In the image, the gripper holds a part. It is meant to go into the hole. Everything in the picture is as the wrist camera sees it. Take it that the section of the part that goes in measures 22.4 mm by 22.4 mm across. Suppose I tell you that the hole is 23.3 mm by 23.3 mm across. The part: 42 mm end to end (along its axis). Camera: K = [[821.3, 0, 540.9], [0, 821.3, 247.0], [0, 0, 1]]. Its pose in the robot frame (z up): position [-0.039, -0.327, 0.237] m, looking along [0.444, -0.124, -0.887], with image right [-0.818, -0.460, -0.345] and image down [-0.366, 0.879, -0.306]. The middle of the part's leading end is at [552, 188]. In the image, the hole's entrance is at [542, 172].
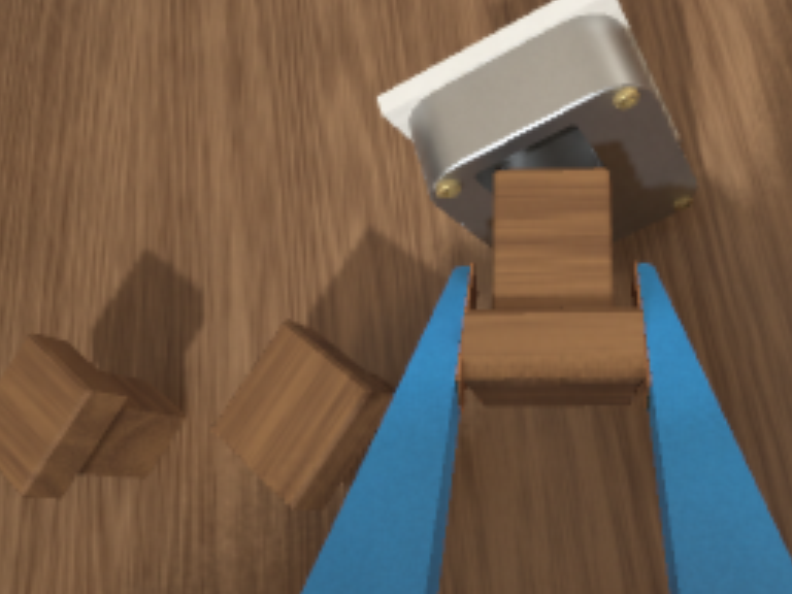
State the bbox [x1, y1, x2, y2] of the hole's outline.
[471, 123, 607, 215]
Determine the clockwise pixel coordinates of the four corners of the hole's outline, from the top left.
[471, 175], [574, 123], [607, 169], [514, 215]
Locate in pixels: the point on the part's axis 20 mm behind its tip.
[553, 282]
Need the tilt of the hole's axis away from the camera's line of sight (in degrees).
61
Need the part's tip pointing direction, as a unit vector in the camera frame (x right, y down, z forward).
[0.00, -0.95, 0.31]
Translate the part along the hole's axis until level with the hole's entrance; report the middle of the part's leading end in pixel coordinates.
[543, 164]
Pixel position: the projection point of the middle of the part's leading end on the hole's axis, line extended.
[551, 196]
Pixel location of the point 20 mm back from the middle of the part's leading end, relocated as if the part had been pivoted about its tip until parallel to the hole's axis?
[585, 273]
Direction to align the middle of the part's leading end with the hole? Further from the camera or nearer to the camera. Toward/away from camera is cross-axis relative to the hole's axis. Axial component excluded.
Further
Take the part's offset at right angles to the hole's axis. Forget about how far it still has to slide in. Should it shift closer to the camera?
No
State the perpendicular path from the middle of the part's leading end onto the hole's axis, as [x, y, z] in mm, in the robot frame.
[0.8, 0.9, -2.7]
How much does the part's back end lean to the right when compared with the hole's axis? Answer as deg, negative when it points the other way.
-19
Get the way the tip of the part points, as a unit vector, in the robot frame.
[0.49, -0.87, 0.02]
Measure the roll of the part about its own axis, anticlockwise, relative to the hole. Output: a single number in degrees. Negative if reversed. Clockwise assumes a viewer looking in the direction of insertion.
-18
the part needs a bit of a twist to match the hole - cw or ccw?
ccw
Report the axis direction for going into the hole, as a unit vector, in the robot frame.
[0.76, -0.66, 0.00]
